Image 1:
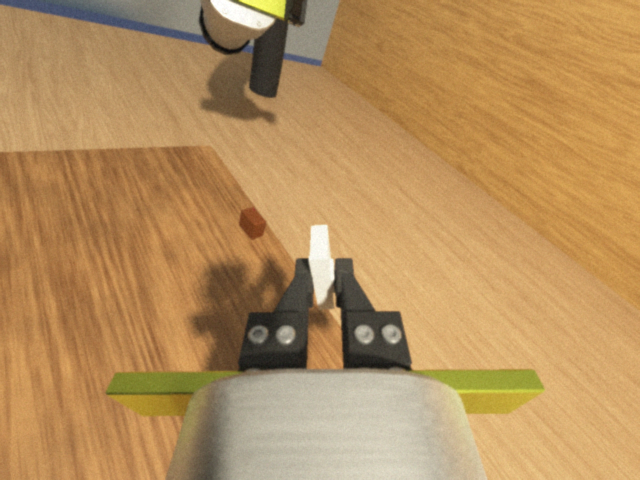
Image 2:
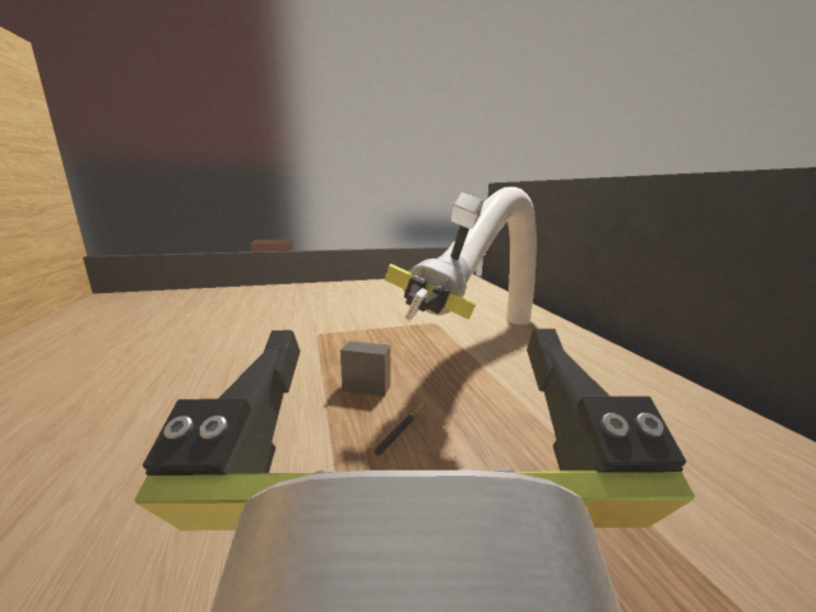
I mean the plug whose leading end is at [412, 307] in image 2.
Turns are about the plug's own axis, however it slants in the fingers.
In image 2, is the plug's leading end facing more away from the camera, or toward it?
toward
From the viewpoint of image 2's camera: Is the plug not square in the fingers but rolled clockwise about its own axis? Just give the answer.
yes
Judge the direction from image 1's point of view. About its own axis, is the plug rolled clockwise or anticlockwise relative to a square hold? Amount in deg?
anticlockwise, 5°
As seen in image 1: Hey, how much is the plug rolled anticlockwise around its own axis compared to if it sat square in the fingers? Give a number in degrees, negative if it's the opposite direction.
5
